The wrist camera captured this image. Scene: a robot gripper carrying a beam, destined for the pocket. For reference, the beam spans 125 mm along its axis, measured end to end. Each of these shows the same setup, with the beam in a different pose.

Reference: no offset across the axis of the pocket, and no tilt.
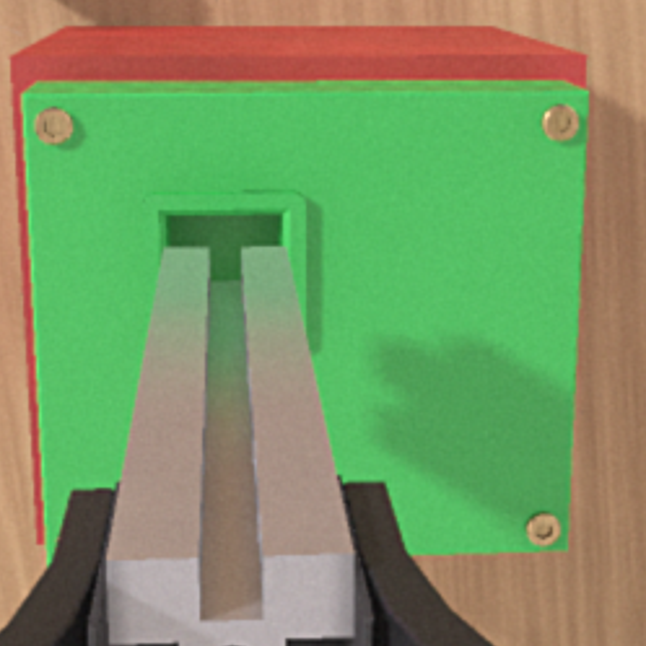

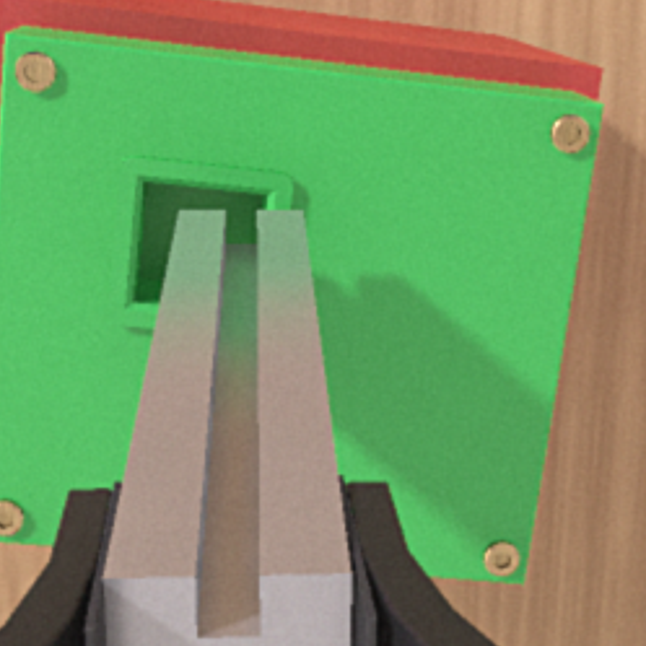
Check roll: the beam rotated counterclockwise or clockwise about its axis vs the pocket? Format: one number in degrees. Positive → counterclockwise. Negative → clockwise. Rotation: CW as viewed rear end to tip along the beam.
7
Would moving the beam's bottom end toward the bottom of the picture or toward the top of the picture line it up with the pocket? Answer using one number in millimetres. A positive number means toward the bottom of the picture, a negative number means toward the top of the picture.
-1.1
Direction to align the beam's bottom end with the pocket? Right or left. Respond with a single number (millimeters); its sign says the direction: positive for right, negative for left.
-7.0
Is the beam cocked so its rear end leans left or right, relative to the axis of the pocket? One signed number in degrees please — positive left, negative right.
1
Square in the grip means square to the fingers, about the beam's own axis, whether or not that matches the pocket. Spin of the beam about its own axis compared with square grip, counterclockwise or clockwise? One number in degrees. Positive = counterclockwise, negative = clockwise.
0
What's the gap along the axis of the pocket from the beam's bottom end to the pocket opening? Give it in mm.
Can't tell exactly from nearly end-on: about 0 to 17 mm. A look from the side would help.

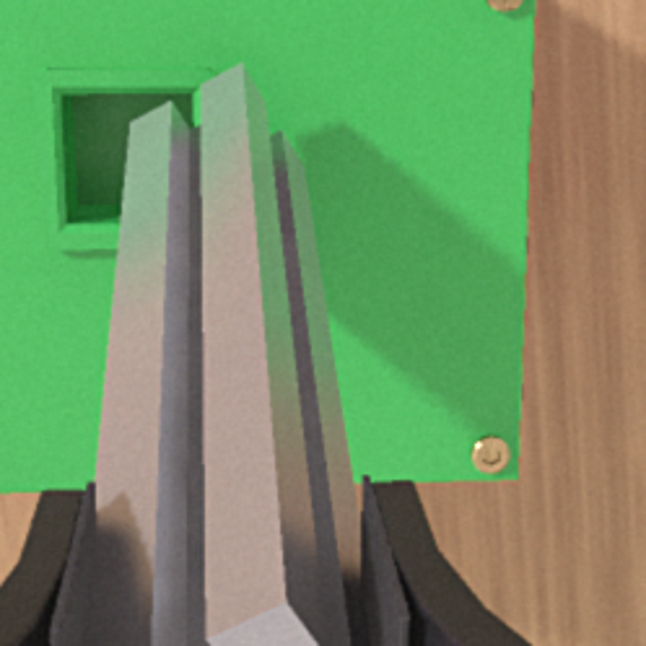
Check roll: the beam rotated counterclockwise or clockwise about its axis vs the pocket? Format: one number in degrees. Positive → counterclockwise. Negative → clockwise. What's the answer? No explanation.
29
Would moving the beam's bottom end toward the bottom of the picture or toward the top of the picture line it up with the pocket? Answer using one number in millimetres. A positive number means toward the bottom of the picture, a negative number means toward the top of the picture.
3.2
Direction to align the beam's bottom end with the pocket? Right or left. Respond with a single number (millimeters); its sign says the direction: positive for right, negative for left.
-14.5
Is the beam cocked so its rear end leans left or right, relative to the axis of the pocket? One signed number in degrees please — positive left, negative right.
-1
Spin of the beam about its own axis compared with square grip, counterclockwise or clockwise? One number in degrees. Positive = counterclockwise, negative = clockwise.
29
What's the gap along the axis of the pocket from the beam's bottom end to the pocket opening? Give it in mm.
Can't tell exactly from nearly end-on: about 0 to 12 mm. A look from the side would help.

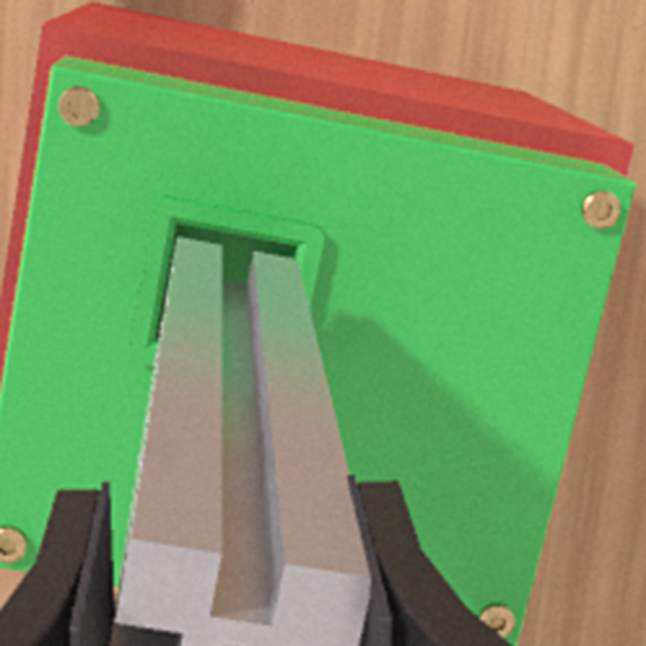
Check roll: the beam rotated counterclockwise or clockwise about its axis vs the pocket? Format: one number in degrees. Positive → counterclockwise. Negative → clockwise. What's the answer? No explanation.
0
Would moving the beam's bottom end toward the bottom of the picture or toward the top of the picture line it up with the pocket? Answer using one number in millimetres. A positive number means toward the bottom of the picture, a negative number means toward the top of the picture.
0.4
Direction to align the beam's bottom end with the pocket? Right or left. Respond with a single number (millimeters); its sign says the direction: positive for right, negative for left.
0.0
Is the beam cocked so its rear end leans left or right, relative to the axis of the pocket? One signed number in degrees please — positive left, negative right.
0
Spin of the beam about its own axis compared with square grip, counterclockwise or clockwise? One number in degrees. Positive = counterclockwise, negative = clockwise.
-12
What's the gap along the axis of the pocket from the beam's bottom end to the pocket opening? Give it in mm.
Can't tell exactly from nearly end-on: about 0 to 16 mm. A look from the side would help.

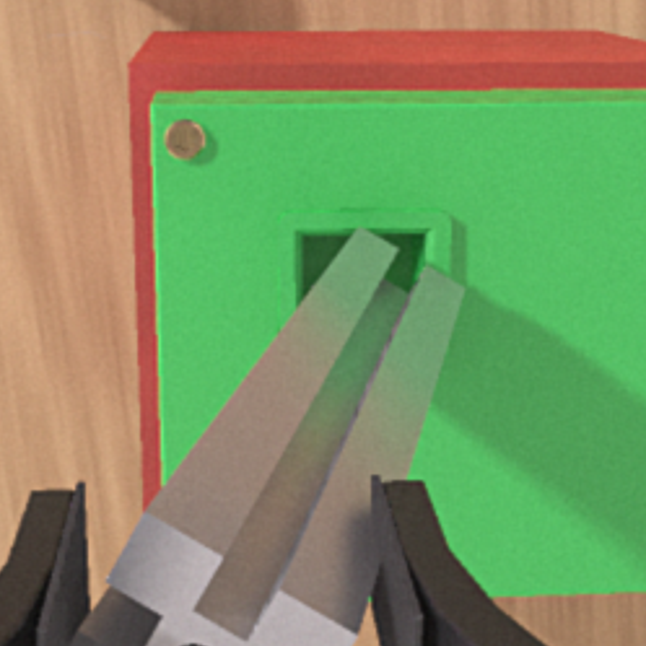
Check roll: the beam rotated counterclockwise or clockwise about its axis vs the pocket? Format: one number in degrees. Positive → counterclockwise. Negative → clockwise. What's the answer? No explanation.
-29
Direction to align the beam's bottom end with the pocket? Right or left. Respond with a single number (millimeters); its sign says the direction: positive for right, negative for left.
-2.2
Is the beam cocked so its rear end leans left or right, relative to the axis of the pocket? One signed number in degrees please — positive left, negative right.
13
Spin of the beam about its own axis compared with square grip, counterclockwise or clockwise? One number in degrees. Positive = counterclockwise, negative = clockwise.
-29
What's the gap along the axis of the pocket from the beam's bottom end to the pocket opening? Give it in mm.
Can't tell exactly from nearly end-on: about 0 to 14 mm. A look from the side would help.

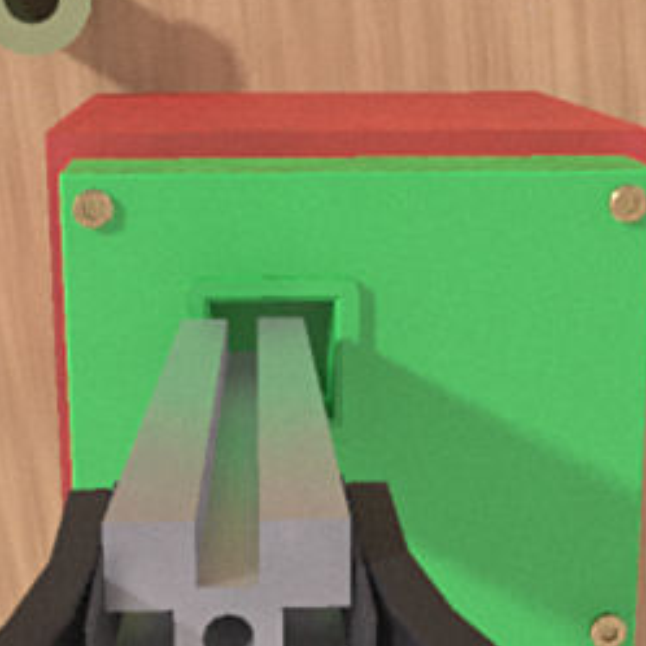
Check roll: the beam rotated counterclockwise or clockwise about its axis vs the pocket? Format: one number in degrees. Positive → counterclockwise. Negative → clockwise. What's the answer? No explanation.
0
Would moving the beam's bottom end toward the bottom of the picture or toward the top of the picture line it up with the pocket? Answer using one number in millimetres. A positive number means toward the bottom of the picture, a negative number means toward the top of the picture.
-0.7
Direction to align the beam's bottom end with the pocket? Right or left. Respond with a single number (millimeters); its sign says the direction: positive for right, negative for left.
5.2
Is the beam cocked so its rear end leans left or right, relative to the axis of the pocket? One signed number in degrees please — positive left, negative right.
1
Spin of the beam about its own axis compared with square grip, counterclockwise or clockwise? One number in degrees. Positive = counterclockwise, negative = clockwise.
0
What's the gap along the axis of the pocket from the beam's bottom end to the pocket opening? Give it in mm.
Can't tell exactly from nearly end-on: about 0 to 13 mm. A look from the side would help.

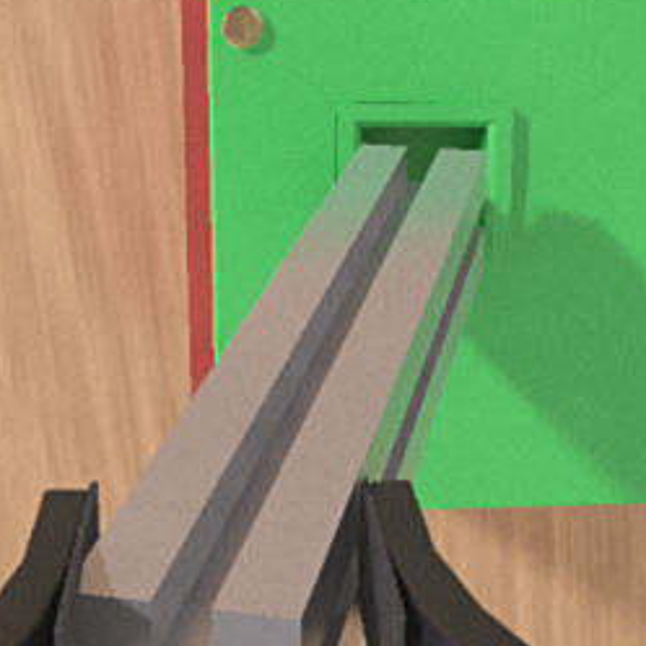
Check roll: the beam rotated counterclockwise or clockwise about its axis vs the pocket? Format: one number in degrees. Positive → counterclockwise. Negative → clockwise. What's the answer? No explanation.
0
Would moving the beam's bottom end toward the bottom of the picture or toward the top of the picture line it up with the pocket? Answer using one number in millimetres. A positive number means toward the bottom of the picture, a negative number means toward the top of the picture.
-1.0
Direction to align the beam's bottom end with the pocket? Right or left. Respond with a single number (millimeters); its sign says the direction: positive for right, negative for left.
1.5
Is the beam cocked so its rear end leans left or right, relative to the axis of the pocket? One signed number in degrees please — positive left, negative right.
17
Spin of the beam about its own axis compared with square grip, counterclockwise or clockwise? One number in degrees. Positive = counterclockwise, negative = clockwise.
1
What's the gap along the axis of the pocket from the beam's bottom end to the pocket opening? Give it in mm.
Can't tell exactly from nearly end-on: about 0 to 15 mm. A look from the side would help.
